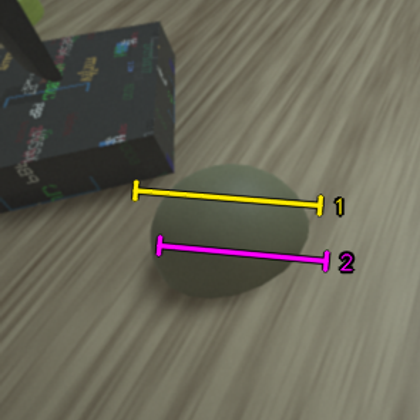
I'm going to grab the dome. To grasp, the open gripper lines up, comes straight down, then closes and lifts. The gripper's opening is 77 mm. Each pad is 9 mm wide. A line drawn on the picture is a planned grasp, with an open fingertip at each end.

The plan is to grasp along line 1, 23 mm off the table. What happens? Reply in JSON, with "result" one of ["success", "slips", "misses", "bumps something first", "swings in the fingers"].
{"result": "slips"}
